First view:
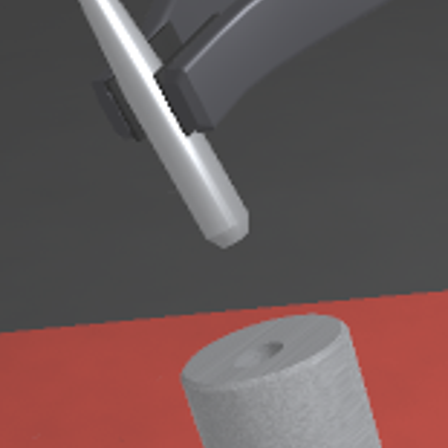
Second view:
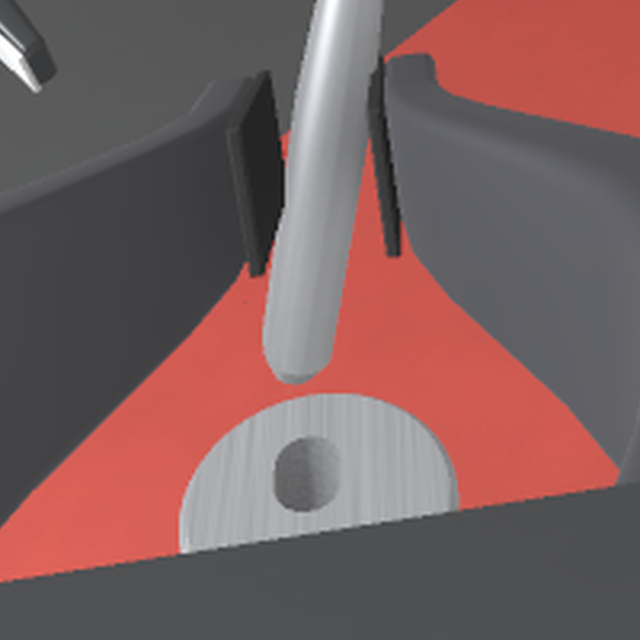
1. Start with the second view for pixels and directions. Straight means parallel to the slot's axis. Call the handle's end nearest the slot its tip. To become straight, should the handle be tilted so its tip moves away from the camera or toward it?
It should be tilted so its tip moves away from the camera.

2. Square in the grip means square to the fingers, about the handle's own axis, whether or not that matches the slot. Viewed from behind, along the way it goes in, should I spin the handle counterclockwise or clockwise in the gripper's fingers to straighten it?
clockwise

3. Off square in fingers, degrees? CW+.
-9°

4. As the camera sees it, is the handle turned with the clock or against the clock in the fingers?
against

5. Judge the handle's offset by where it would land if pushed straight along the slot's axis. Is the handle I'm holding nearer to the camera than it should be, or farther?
It's nearer than it should be.

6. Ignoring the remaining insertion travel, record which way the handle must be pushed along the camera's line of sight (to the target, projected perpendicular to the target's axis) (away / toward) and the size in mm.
Away, 4.5 mm

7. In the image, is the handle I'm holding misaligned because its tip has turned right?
No

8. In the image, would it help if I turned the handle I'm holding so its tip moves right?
Yes

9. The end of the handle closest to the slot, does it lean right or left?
It leans left.

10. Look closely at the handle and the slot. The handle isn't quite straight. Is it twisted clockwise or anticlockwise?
anticlockwise

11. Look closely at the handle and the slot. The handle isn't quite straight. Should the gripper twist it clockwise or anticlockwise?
clockwise

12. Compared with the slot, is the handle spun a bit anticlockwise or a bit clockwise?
anticlockwise
